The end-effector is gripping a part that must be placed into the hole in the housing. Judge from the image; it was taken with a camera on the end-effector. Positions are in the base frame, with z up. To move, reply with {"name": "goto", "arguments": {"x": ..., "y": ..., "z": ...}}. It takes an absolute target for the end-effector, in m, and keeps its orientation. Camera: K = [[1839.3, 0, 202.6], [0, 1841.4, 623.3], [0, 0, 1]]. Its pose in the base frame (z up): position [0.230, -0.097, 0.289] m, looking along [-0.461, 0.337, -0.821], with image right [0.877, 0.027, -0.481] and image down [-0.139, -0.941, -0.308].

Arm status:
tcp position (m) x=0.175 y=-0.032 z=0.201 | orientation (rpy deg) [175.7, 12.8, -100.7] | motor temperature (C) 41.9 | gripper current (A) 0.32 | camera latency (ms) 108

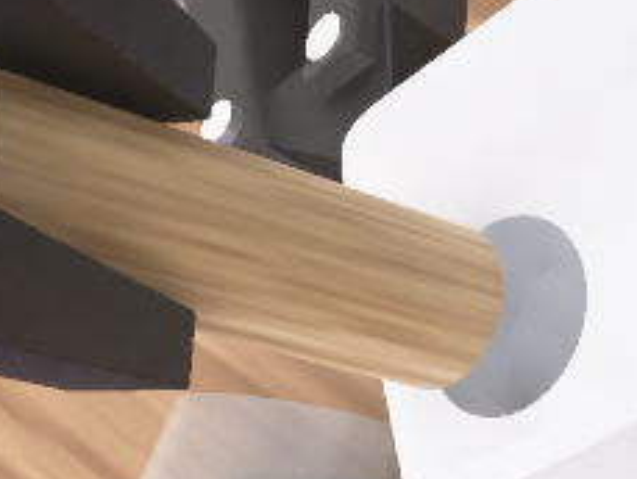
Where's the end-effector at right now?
x=0.175 y=-0.032 z=0.201
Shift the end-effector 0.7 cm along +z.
{"name": "goto", "arguments": {"x": 0.175, "y": -0.032, "z": 0.208}}
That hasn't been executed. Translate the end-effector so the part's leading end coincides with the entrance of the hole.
{"name": "goto", "arguments": {"x": 0.179, "y": -0.033, "z": 0.199}}
